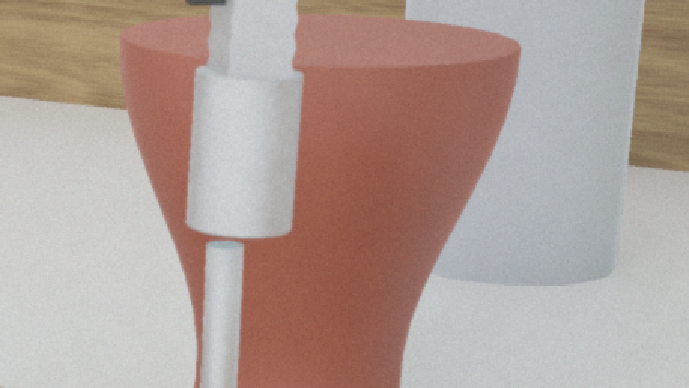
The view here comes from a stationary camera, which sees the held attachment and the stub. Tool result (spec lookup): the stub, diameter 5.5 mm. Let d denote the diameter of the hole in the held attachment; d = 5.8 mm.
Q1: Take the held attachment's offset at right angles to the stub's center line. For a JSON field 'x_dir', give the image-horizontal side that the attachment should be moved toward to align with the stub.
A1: left
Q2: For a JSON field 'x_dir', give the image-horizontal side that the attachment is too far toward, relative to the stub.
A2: right
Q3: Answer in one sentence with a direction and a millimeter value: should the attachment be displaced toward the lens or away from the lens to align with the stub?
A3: It should be displaced 4.8 mm away from the lens.
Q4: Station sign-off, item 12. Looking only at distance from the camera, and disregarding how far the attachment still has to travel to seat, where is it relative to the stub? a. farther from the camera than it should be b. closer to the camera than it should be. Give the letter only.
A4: b
